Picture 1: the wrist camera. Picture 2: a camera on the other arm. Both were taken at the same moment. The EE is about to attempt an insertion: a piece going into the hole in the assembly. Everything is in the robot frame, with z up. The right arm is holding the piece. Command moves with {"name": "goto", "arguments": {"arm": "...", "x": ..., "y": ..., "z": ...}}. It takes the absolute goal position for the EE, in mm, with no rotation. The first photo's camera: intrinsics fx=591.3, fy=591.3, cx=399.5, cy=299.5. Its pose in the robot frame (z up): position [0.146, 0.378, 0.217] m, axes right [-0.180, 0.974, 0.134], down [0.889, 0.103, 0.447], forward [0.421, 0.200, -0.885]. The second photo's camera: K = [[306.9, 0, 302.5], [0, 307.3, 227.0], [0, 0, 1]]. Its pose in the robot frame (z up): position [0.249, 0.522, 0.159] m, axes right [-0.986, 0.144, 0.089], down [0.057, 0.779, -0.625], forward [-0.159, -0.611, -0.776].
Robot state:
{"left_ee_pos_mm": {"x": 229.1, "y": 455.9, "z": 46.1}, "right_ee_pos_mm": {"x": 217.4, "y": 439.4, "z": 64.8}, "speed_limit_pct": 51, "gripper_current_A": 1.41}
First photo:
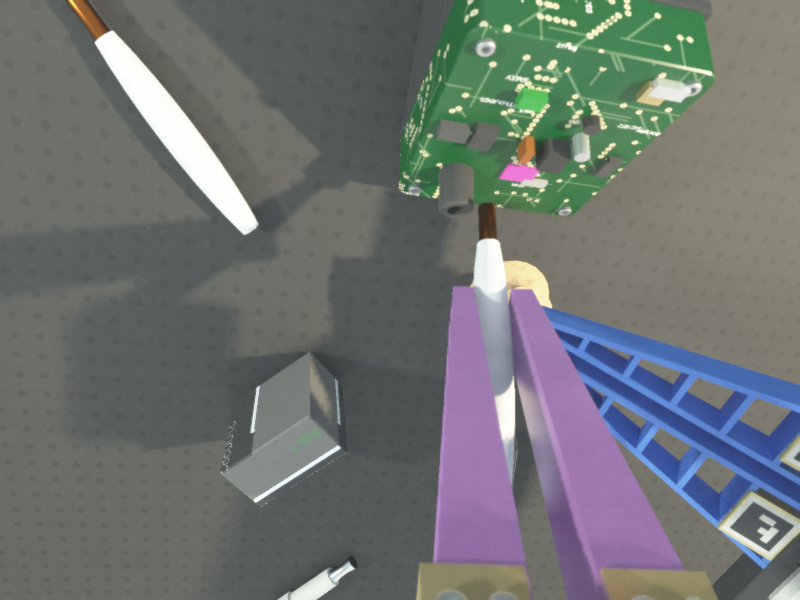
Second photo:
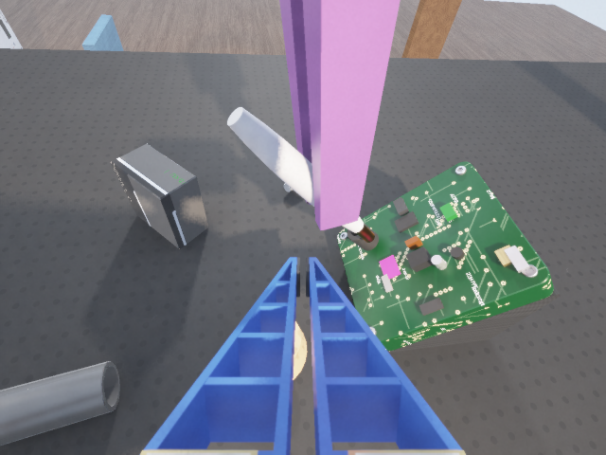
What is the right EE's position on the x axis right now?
217.4 mm

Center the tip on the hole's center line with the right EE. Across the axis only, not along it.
{"name": "goto", "arguments": {"arm": "right", "x": 221.6, "y": 431.2, "z": 60.7}}
